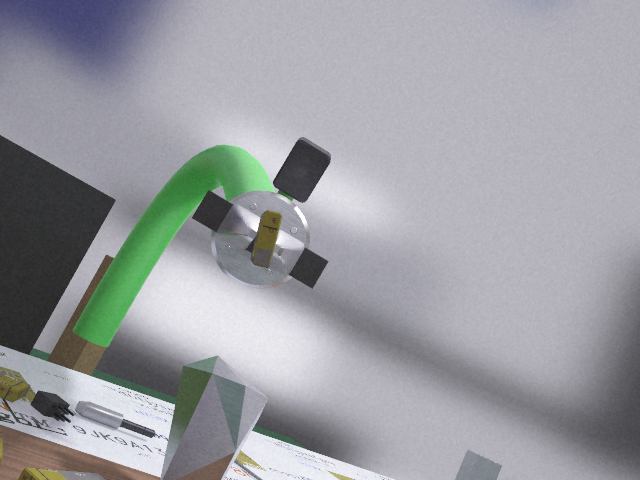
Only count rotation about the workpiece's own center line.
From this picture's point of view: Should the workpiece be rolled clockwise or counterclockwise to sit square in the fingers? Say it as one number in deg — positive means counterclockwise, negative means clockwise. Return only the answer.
-17
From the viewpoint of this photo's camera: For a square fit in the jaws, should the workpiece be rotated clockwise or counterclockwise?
Clockwise
